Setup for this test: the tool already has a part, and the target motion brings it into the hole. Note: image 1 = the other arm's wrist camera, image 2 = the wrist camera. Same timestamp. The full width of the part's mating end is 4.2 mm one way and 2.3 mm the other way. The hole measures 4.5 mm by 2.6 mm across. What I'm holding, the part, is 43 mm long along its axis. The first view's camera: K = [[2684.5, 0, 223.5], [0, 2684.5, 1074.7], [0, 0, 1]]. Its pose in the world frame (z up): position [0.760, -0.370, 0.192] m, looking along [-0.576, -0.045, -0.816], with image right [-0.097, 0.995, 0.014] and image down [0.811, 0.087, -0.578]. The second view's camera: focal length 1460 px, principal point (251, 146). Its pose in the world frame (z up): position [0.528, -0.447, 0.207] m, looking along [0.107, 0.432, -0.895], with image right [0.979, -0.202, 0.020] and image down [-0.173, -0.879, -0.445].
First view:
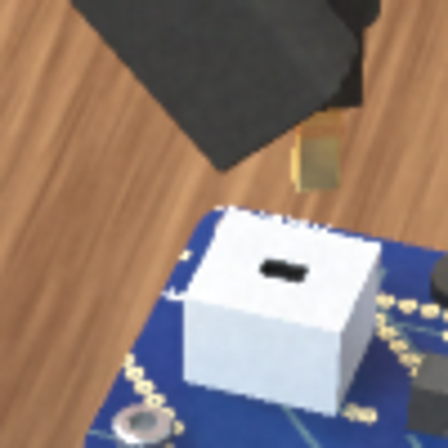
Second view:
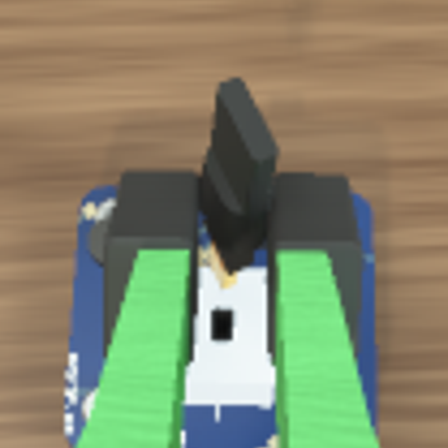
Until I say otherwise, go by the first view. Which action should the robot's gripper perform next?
Swing the part's tail end 3° farther from the camera, pivoting on its tip. Turn it 26° clockwise, as seen from its tail end. Move the part 2.8 mm left and 0.8 mm farther from the camera. Then guide it straight in.
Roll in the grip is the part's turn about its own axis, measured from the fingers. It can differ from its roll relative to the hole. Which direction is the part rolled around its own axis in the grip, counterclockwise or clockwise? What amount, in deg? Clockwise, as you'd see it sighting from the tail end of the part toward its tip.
Can't tell exactly from this view: probably between 18° counterclockwise and 51° counterclockwise. A closer look or another angle would help.
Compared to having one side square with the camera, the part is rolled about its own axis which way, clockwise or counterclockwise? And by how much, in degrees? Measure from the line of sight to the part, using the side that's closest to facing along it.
Hard to tell from this view: probably between 16° clockwise and 23° counterclockwise. A closer look or another angle would help.
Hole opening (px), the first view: (283, 270)
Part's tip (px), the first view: (316, 183)
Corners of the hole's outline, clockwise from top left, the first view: (265, 257), (309, 267), (301, 283), (258, 273)
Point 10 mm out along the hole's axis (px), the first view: (286, 184)
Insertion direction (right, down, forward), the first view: [-0.01, 0.58, 0.82]
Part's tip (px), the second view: (222, 274)
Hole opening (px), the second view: (222, 324)
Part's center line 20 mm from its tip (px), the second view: (233, 210)
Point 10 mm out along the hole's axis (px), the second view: (222, 298)
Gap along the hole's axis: 10.9 mm
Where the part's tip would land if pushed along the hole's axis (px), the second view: (222, 303)
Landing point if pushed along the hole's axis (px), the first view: (312, 276)
